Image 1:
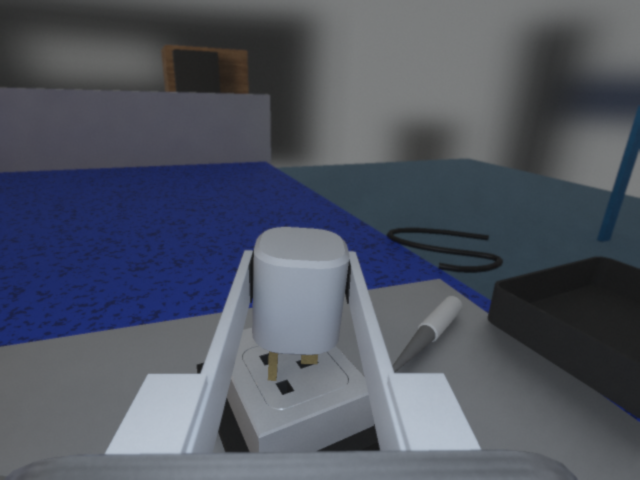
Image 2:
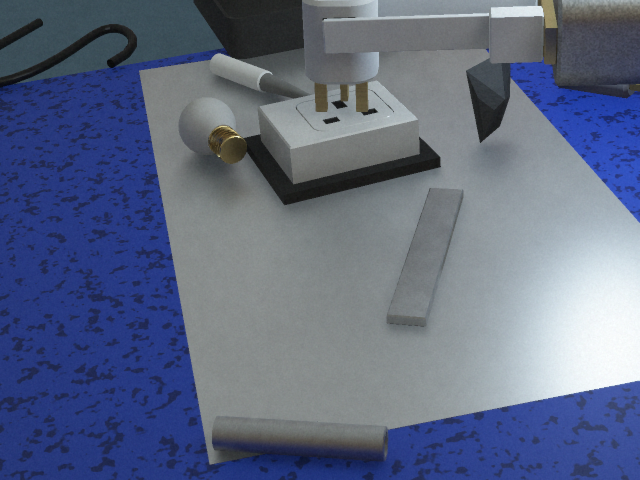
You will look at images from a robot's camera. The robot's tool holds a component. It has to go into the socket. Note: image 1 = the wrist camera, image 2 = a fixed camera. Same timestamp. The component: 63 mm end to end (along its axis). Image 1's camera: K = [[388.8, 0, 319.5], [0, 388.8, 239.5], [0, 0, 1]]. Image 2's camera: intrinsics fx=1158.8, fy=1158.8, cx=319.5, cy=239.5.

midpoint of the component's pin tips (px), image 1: [293, 361]
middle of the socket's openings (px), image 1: [293, 366]
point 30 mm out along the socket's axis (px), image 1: [294, 314]
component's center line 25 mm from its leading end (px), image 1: [296, 318]
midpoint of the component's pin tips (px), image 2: [343, 104]
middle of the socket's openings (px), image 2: [344, 109]
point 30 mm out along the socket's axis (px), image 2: [340, 58]
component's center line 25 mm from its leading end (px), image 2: [342, 60]
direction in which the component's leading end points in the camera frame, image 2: [0.04, 0.88, 0.48]
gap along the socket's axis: 3.1 mm
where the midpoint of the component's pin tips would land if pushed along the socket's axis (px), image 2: [344, 109]
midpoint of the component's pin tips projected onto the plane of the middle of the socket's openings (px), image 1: [293, 366]
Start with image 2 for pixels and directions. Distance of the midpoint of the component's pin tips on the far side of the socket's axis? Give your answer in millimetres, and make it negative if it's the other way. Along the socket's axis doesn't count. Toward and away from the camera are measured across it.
0.0
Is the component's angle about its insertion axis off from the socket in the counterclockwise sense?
No.
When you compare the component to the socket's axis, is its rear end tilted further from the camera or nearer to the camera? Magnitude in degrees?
2.8° further
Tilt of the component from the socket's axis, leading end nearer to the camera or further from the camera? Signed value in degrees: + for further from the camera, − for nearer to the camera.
-2.8
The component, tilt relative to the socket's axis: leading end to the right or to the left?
left
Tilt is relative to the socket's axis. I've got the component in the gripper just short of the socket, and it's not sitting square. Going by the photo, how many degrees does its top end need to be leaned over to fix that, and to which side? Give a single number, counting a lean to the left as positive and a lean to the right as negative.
2.0°
